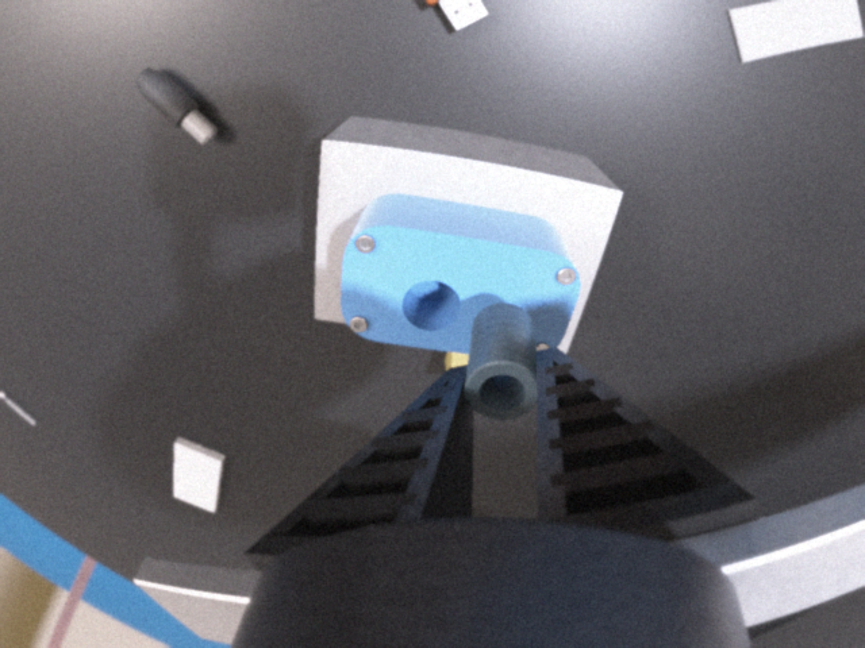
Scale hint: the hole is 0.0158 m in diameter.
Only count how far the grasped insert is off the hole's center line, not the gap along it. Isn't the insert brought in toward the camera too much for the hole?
No

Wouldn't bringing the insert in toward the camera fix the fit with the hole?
Yes

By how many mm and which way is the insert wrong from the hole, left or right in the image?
18.0 mm right

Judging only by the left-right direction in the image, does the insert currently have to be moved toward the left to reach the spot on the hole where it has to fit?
Yes

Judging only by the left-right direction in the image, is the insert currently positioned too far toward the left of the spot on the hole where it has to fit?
No

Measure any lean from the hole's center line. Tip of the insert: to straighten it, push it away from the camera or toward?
Toward

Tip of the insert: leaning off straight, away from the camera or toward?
Away

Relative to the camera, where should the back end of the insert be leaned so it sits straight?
Away from the camera

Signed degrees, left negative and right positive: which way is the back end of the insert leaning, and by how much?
-5°

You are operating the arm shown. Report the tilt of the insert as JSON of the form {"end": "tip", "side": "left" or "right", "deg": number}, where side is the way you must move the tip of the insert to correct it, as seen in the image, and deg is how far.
{"end": "tip", "side": "left", "deg": 5}

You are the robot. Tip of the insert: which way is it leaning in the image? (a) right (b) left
a
